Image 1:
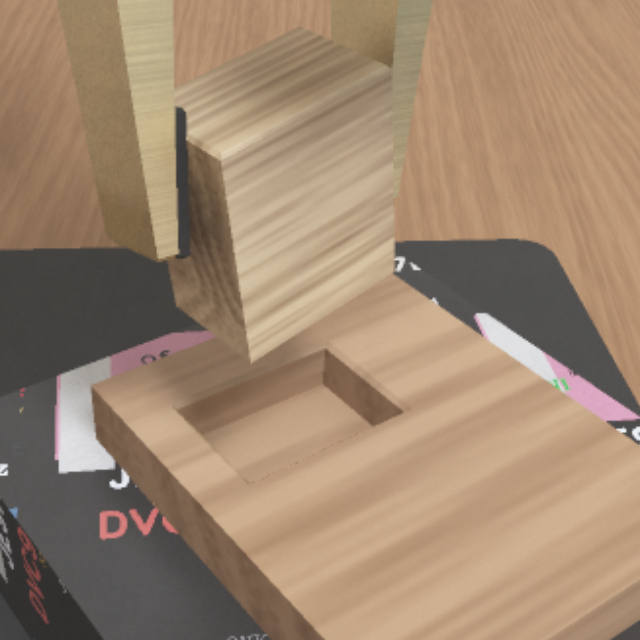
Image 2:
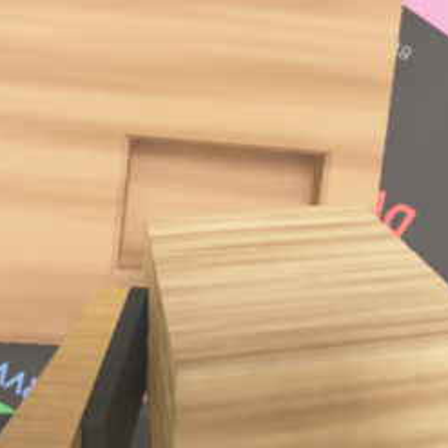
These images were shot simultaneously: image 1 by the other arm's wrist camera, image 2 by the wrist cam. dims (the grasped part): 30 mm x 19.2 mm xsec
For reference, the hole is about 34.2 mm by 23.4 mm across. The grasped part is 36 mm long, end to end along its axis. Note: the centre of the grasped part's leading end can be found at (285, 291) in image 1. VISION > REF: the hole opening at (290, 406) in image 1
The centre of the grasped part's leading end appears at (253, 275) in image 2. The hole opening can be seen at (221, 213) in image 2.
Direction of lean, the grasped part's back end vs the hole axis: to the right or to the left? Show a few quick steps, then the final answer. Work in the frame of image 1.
Leading end at (285, 291)
30 mm back along its center line: (267, 125)
If it were straight, that would be at (294, 114)
The difference has a component of 25.8 px to the left
At about 7.06 px/mm, that's 25.8 / 7.06 = 3.7 mm
Its back end leans asin(3.7 / 30) = 7° that way, so its leading end points to the right
So: Left

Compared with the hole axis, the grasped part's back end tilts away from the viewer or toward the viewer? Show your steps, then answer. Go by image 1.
If it were straight, the grasped part would be seen about 57° from end-on
It's seen about 51° from end-on
Its back end leans 57 - 51 = 6° toward the viewer, so its leading end points away from the viewer
So: Toward

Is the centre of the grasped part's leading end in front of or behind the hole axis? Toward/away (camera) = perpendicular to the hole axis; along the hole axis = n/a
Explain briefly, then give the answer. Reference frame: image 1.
Image 1: leading end at (285, 291), hole at (290, 406)
Image 2: leading end at (253, 275), hole at (221, 213)
Let g be the gap along the axis, d the offset away from image 1's camera, and s the offset to the right in image 1
s ≈ -1.9 mm
In image 1 it looks 18.4 mm out along the axis: 0.77 g + 0.63 d = 18.4
In image 2 it looks 4.0 mm across the axis (right is positive): -0.73 d - 0.69 s = 4.0
Solving: g = 26.9 mm, d = -3.7 mm
So: In front

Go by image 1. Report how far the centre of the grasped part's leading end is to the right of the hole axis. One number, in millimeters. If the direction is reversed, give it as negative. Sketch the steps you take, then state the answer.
Leading end at (285, 291), hole at (290, 406)
Gap along the axis ≈ 26.9 mm
Pushed straight in, it lands at (279, 419)
Its miss has a component of 10.4 px to the left
Scale that way ≈ 5.57 px/mm
Offset = 10.4 / 5.57 = 1.9 mm
So: -1.9

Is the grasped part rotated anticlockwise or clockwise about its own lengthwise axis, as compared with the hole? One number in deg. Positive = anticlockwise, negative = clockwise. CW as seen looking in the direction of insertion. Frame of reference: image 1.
4

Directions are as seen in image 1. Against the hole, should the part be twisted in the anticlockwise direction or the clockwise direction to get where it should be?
clockwise

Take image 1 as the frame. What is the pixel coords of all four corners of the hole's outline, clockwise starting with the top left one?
(176, 405), (325, 344), (404, 407), (250, 479)

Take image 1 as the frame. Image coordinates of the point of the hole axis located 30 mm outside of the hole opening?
(298, 263)

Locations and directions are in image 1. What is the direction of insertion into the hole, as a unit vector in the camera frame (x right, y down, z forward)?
[-0.02, 0.75, 0.66]

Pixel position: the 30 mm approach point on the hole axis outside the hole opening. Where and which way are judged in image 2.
(225, 296)

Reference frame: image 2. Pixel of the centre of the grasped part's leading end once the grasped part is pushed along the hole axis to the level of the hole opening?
(244, 205)
